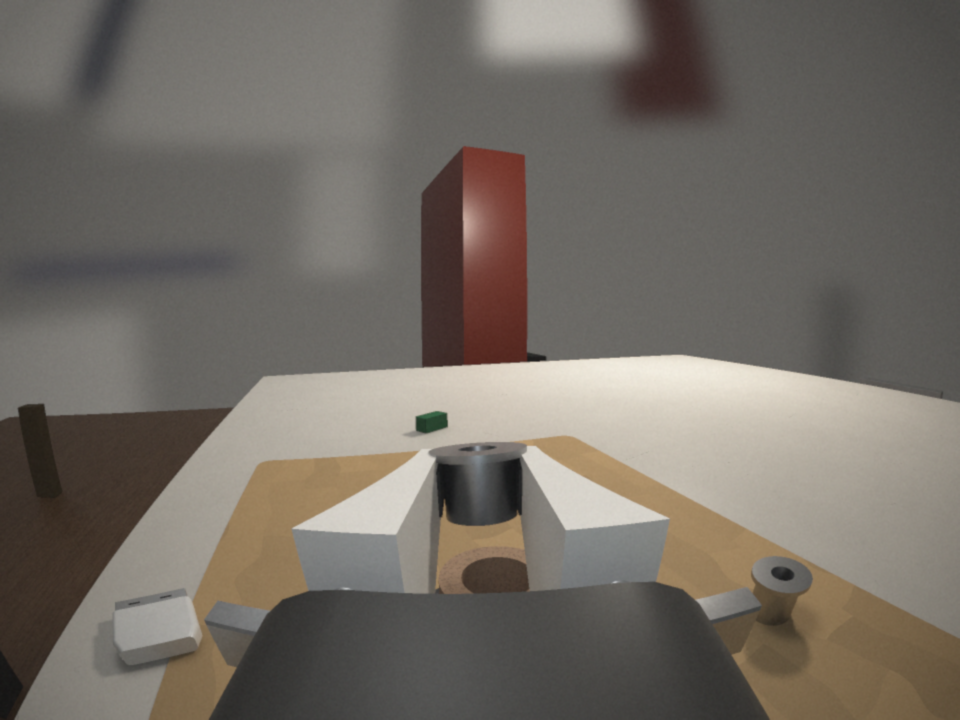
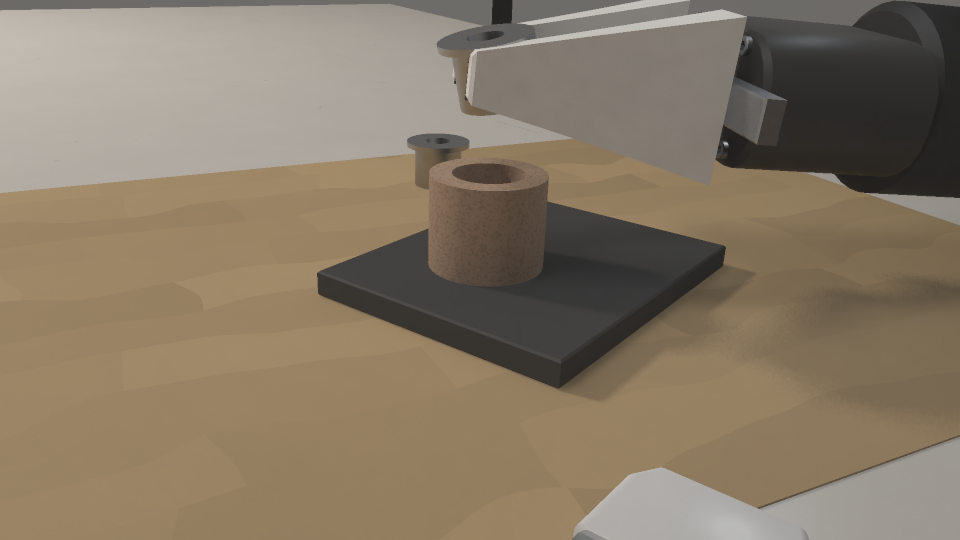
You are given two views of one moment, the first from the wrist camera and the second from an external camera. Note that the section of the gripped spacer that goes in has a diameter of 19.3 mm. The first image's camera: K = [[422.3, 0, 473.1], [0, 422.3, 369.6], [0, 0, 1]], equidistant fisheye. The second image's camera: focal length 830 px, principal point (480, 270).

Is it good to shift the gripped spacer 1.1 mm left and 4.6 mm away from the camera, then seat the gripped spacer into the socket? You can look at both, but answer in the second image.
No. Swing the gripped spacer's top 10° right and 6° away from the camera, pivoting on its leading end. Then make that move, and push it straight in.
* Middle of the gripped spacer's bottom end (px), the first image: (481, 515)
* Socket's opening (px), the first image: (498, 576)
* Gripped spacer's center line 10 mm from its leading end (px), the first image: (479, 479)
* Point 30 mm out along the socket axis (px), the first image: (500, 484)
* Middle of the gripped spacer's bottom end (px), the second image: (495, 103)
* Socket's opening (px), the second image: (488, 173)
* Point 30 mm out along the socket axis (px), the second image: (492, 67)
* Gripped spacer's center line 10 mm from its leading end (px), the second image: (490, 67)
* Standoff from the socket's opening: 21.0 mm
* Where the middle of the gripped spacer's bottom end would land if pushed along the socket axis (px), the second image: (492, 177)
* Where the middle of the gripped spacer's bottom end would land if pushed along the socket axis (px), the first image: (481, 577)
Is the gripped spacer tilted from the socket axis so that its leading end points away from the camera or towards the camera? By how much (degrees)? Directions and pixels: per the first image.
11° towards
